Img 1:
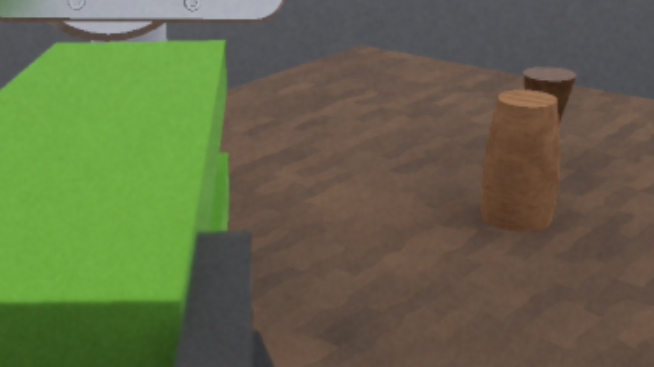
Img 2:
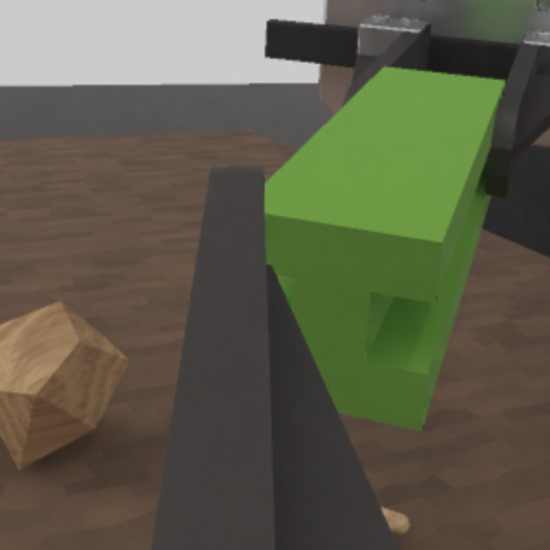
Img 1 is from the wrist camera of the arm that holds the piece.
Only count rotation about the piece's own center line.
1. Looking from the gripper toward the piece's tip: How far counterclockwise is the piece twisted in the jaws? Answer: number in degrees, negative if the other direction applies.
0
